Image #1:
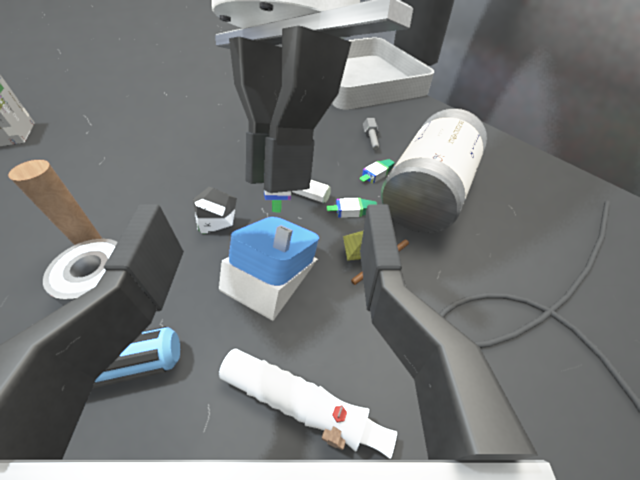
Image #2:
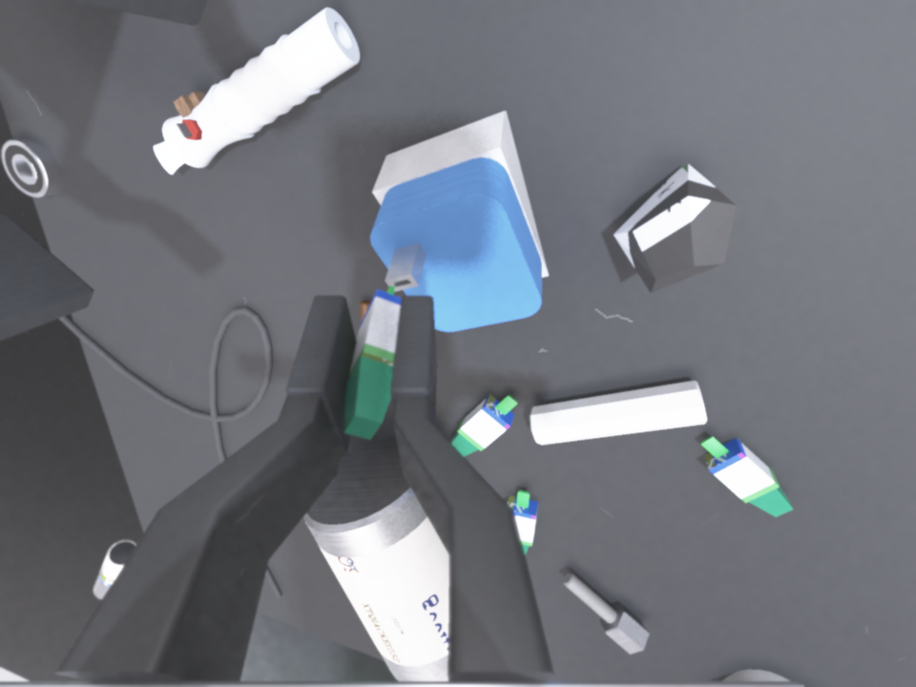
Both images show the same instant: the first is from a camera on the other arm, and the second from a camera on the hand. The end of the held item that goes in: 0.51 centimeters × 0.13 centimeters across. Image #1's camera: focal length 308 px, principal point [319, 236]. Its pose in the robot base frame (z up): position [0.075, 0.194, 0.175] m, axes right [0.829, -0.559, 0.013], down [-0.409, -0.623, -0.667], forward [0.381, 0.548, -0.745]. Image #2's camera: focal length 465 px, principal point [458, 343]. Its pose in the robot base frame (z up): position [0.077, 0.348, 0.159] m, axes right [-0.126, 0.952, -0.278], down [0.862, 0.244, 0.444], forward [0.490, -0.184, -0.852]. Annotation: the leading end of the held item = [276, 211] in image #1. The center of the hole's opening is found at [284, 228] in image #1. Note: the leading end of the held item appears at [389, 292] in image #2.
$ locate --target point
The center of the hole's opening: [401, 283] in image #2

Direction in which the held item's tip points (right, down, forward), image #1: [-0.10, 0.90, 0.42]
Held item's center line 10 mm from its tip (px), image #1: [277, 194]

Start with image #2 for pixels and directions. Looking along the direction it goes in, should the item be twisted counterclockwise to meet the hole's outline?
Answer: No.

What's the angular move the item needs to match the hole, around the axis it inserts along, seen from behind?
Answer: 40 degrees clockwise
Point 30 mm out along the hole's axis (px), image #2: [378, 370]
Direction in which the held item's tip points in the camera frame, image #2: [0.03, -0.73, 0.69]
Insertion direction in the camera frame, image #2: [0.12, -0.78, 0.61]

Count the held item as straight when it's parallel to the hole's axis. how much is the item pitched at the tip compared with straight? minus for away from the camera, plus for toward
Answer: -7°

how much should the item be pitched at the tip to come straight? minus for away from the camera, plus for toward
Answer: +7°
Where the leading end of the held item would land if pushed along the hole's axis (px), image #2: [398, 261]
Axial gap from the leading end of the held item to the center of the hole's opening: 11 mm
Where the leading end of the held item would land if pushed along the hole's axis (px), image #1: [273, 230]
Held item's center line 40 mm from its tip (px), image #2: [363, 426]

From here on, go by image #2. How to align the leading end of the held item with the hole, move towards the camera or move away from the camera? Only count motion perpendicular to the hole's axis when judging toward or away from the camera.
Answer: Away
